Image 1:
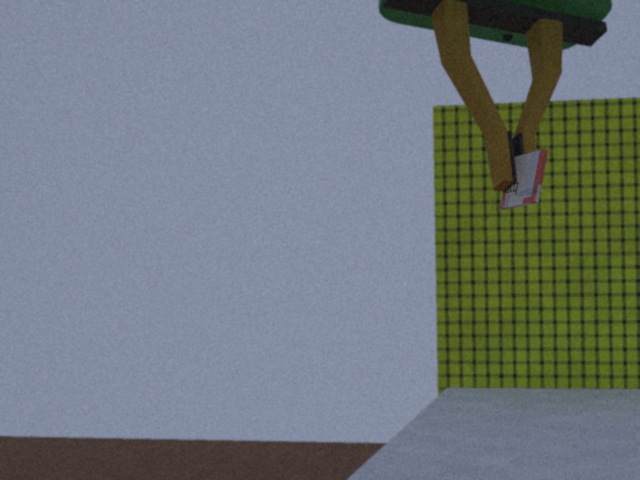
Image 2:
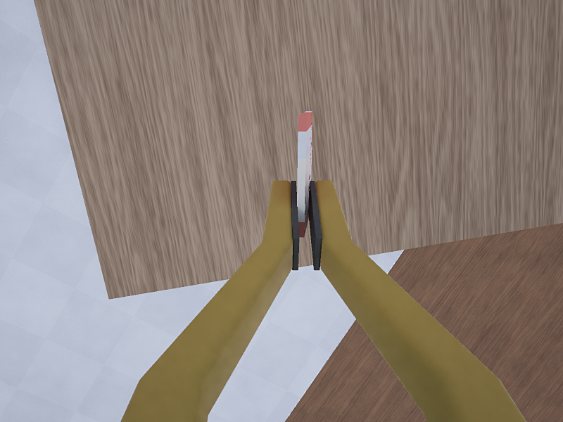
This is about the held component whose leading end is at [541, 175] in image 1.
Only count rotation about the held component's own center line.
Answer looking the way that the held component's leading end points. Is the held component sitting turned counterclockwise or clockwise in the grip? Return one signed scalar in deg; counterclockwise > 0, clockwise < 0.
8

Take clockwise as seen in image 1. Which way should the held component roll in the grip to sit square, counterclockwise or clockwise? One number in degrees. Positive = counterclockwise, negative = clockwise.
8

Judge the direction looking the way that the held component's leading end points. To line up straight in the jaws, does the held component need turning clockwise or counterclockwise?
clockwise
